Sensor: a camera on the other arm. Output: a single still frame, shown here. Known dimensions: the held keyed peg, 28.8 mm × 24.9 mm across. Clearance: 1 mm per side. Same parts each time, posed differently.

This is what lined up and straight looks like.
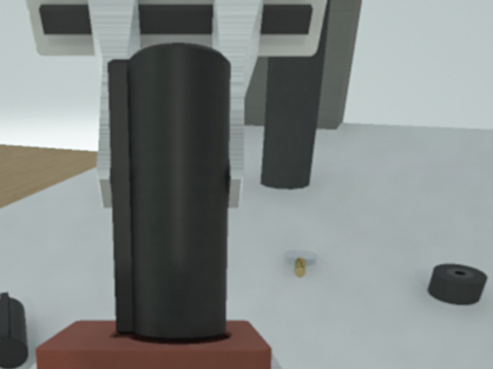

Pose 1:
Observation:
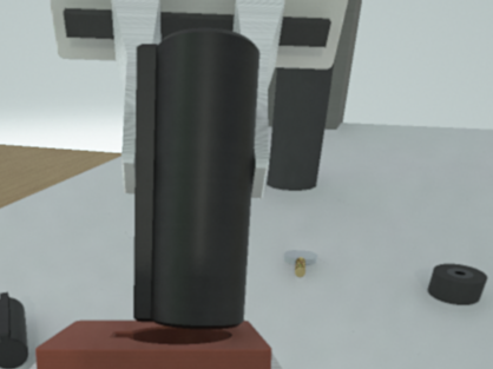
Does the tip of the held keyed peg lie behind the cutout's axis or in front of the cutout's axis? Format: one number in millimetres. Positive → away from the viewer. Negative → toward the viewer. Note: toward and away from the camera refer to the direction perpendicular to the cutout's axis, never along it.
0
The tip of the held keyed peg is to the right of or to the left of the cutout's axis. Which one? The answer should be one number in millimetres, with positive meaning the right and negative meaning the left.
5
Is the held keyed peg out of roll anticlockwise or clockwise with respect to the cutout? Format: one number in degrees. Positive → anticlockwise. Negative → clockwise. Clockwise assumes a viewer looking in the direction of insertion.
0
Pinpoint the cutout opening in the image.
(179, 334)

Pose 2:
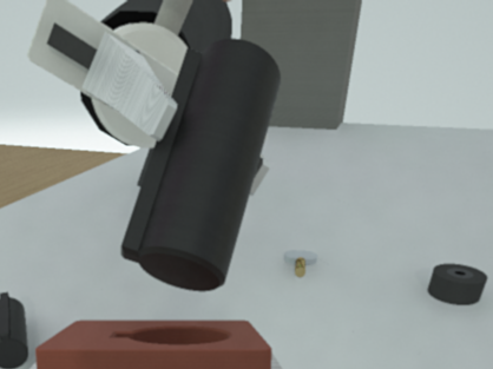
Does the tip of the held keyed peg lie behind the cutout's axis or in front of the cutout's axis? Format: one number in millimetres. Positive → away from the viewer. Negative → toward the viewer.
3
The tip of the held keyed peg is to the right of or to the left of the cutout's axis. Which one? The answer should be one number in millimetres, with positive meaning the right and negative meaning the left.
0
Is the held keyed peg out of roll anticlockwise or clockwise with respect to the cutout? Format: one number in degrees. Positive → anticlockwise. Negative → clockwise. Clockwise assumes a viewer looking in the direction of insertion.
5
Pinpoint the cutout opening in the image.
(179, 334)

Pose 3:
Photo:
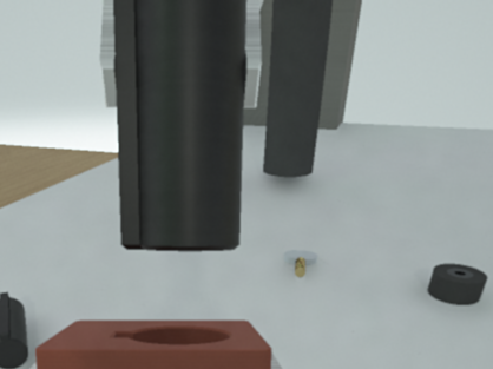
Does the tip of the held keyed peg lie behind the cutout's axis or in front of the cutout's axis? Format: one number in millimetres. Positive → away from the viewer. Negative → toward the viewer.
-4
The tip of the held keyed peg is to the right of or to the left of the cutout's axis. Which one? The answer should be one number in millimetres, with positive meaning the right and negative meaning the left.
3
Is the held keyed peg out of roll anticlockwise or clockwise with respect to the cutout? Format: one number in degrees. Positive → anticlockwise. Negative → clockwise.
0
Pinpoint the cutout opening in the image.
(179, 334)
